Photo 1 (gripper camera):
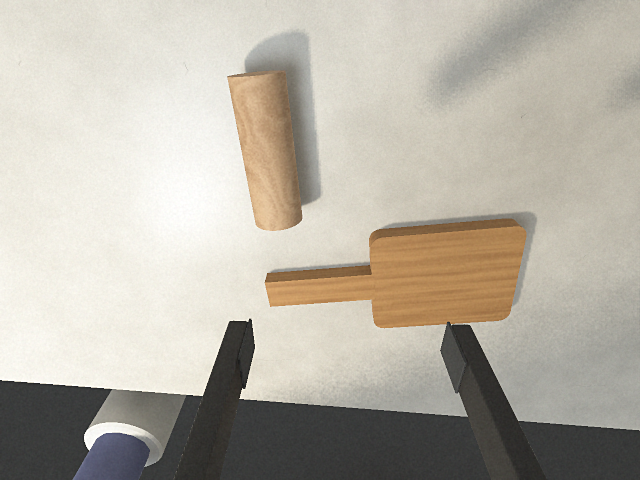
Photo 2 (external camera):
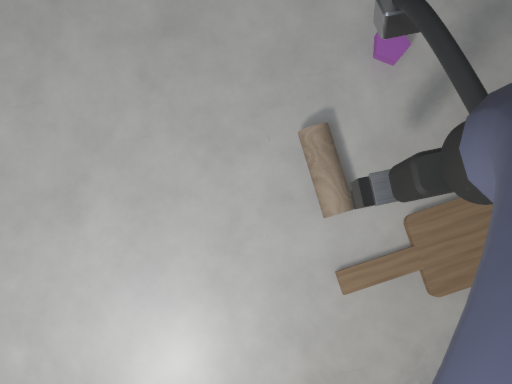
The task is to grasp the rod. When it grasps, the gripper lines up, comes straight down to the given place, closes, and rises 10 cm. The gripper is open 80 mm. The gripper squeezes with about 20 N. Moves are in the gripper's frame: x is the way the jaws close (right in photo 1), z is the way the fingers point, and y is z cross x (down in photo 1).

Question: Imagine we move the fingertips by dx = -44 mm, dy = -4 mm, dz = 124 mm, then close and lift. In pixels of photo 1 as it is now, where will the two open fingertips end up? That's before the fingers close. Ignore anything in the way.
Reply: (224, 204) and (334, 205)

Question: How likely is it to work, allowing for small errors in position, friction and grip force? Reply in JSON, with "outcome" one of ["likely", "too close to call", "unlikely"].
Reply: {"outcome": "likely"}

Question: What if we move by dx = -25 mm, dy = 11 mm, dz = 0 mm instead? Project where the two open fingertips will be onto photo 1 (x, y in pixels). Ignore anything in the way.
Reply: (199, 350) and (381, 354)

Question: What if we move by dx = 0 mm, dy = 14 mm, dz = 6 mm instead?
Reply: (258, 347) and (434, 350)

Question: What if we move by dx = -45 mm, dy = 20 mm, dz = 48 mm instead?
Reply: (194, 295) and (334, 298)

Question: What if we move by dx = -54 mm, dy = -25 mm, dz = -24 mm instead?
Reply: (72, 327) and (313, 331)
